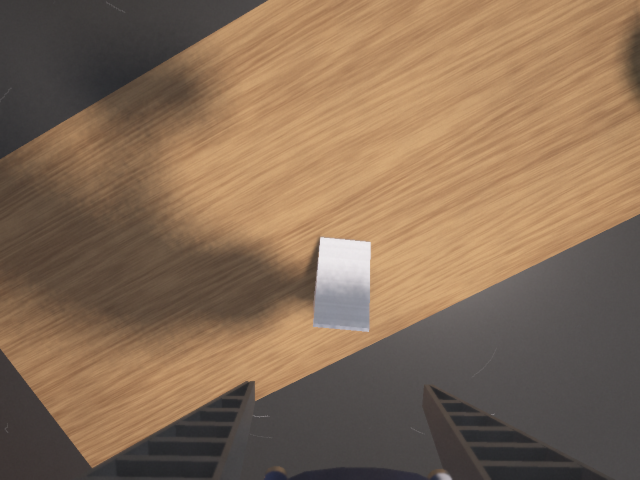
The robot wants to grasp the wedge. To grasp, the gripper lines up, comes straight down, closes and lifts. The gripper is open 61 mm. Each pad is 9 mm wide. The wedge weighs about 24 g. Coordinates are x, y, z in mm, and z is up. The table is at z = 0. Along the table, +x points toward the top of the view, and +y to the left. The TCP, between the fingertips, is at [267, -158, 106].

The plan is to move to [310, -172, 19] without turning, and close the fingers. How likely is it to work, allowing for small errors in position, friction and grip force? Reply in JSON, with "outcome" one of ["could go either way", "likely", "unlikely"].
{"outcome": "unlikely"}

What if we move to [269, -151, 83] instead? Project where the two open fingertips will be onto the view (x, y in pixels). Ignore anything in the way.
[246, 356] and [393, 358]

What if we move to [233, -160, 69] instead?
[273, 410] and [402, 412]

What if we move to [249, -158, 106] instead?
[256, 435] and [420, 438]

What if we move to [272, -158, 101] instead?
[256, 372] and [420, 375]
